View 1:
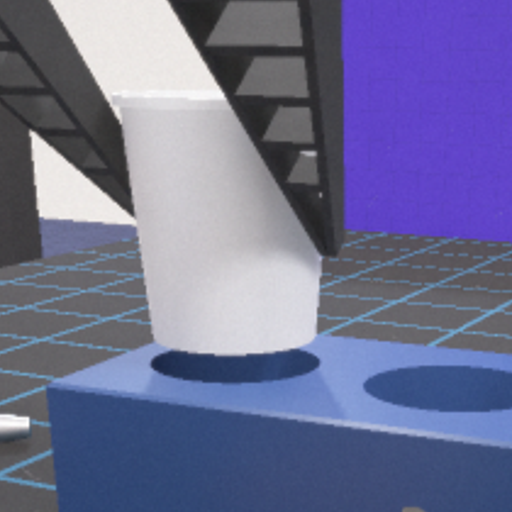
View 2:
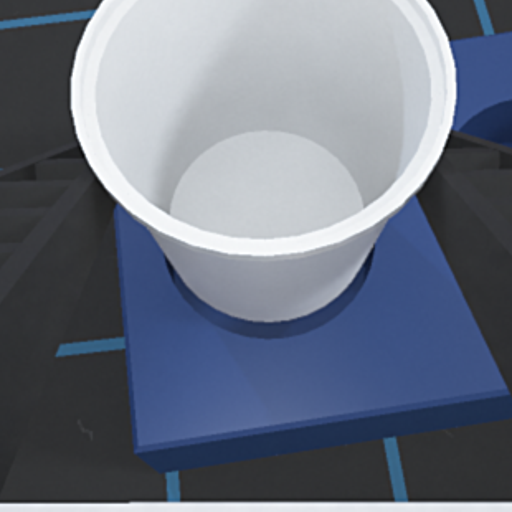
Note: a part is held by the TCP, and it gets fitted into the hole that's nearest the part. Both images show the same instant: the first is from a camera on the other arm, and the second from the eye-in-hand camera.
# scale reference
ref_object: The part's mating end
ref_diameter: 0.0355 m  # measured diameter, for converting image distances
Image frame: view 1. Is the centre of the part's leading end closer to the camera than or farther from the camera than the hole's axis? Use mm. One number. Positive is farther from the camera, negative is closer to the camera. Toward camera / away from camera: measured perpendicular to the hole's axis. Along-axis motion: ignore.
0.3
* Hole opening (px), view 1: (235, 361)
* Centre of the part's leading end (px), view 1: (234, 336)
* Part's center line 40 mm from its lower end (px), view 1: (228, 138)
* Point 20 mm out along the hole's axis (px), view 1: (232, 268)
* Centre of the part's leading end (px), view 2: (266, 219)
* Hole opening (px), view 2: (267, 232)
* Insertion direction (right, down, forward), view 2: [0.06, 0.48, 0.88]
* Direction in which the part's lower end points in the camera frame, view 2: [0.07, 0.48, 0.88]
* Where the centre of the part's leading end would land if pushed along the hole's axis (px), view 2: (266, 230)
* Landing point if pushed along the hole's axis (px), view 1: (235, 361)

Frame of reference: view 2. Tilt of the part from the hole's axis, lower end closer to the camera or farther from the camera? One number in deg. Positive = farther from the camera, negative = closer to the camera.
0.0
